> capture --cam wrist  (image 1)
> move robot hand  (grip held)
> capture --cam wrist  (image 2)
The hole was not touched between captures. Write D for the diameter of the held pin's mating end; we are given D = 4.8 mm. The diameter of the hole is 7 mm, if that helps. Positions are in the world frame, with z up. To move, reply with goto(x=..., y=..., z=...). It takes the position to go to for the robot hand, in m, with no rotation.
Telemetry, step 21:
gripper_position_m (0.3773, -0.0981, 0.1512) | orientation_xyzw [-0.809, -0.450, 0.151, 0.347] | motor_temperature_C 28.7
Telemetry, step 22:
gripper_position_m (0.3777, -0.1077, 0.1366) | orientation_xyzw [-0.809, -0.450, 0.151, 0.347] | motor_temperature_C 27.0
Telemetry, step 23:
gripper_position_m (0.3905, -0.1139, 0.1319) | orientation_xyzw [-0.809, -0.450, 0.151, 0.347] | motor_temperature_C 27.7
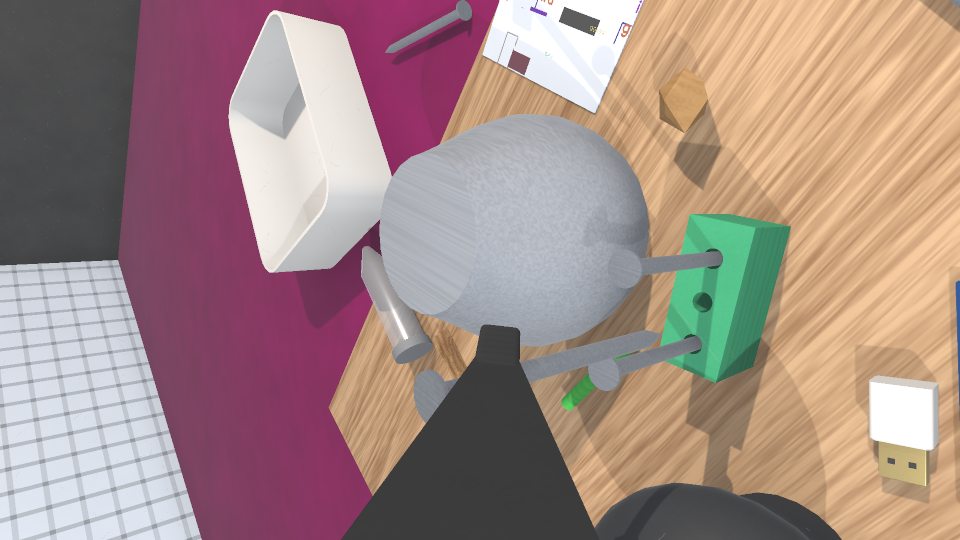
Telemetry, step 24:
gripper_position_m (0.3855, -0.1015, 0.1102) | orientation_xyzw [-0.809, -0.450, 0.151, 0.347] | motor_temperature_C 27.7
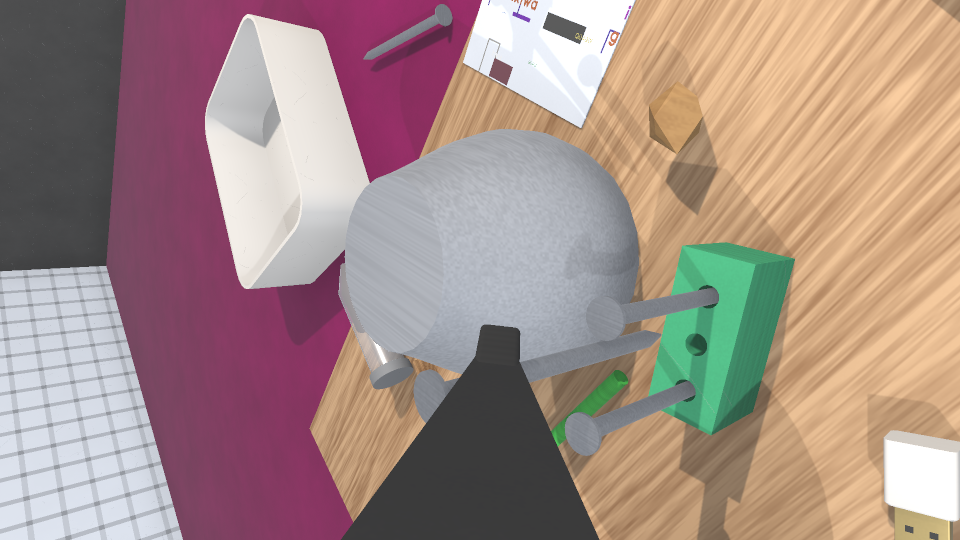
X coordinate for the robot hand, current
0.3855

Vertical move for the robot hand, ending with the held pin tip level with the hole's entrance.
goto(x=0.3855, y=-0.1015, z=0.0899)
